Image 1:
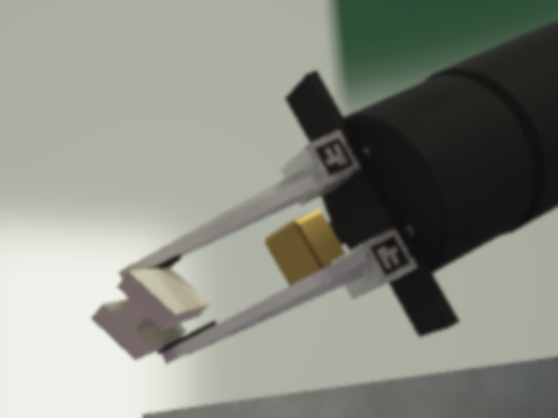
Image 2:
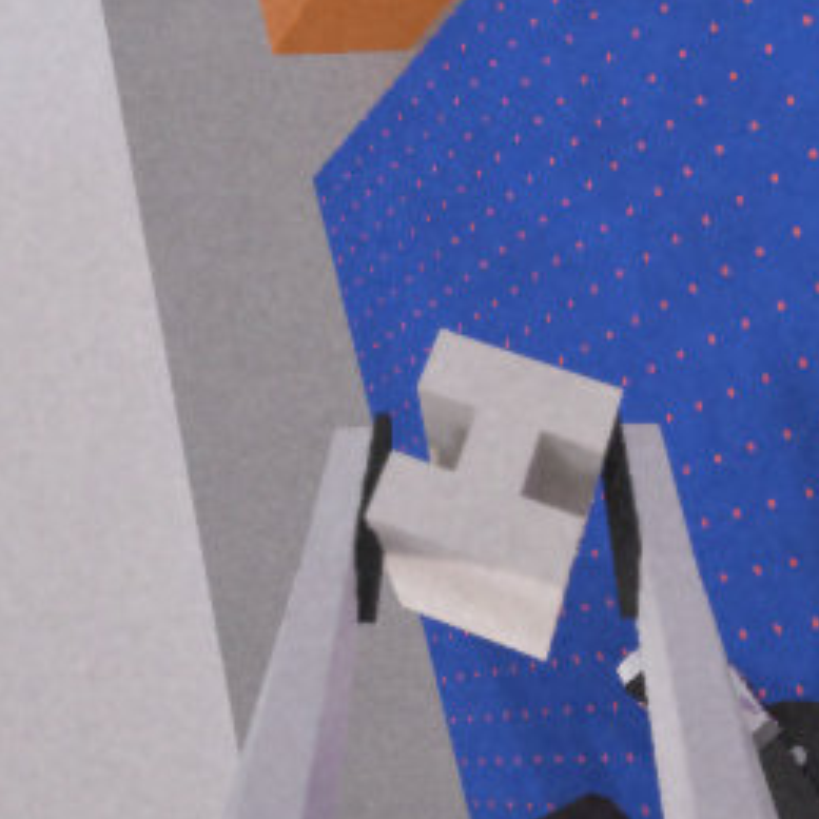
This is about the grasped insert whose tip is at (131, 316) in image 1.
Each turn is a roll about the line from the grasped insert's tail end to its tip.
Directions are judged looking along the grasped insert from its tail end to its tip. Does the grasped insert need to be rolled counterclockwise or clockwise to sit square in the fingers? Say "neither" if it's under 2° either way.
counterclockwise

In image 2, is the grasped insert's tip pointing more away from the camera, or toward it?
away
